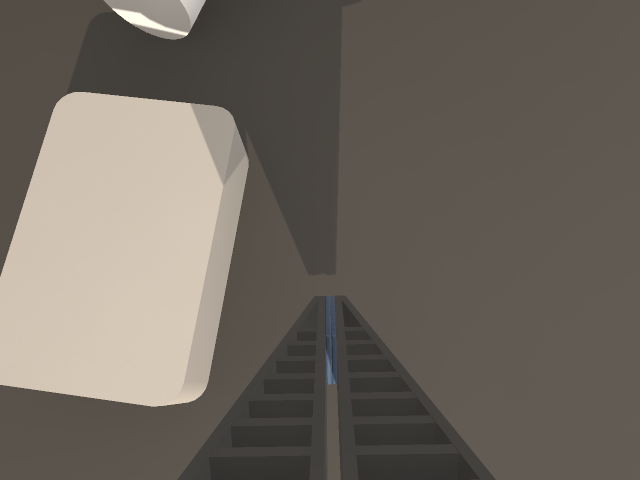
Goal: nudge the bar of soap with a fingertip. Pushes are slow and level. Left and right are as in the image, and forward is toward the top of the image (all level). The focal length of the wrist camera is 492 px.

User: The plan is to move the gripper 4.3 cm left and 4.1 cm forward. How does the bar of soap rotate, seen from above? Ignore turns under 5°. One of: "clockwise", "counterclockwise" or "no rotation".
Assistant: counterclockwise

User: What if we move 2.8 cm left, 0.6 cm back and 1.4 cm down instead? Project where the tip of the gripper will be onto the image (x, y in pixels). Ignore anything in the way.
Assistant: [241, 341]

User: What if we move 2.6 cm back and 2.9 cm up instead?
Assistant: [330, 417]

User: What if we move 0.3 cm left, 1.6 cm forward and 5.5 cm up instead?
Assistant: [313, 196]
